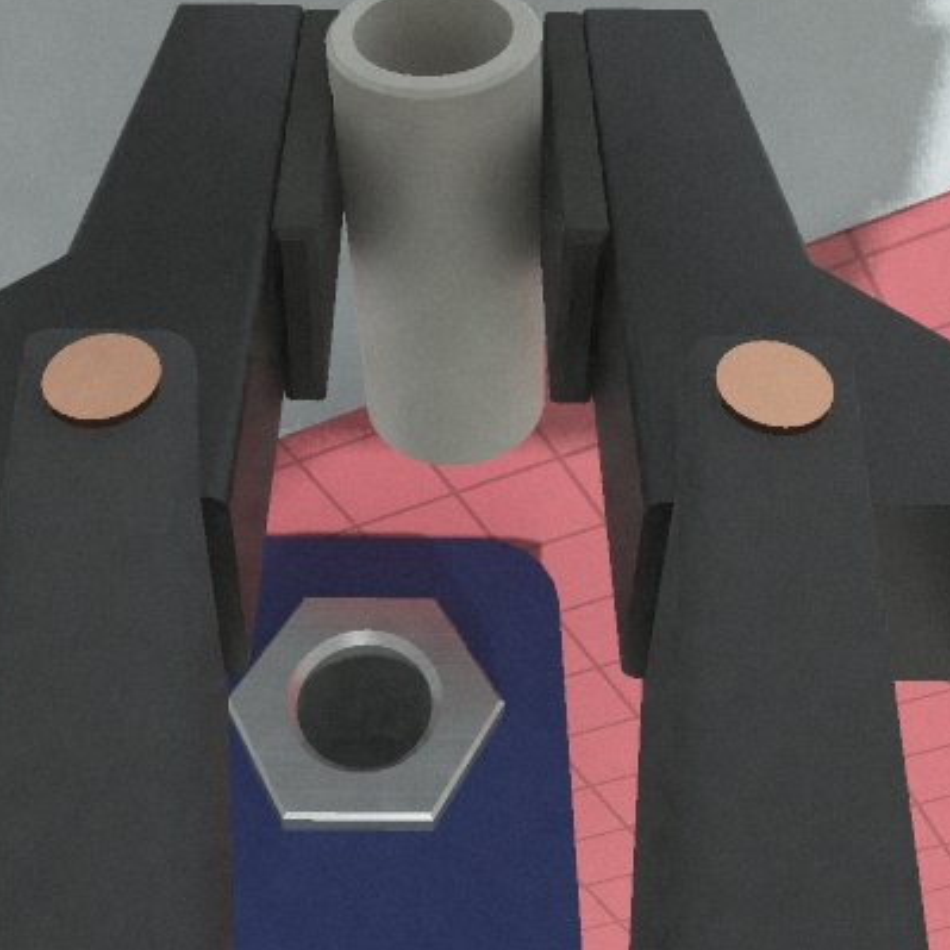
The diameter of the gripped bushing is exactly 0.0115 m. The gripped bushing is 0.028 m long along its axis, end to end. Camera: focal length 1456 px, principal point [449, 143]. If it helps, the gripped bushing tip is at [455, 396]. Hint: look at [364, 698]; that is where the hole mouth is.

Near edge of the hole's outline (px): [363, 762]
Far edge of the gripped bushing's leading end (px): [452, 333]
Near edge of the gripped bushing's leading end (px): [459, 465]
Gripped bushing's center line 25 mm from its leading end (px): [436, 80]
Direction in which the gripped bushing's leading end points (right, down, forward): [0.04, 0.79, 0.61]
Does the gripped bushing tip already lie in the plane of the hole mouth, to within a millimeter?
No
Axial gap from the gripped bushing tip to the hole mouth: 44.4 mm
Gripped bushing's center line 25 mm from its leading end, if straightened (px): [462, 79]
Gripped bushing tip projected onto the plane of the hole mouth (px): [447, 762]
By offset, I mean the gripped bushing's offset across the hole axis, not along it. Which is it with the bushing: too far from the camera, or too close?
Too close to the camera, 6.0 mm.
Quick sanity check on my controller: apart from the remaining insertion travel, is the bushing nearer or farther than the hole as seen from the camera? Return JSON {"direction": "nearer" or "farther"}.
{"direction": "nearer"}
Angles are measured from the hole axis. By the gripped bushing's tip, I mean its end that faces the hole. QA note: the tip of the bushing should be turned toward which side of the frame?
Left
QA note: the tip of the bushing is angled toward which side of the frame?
Right
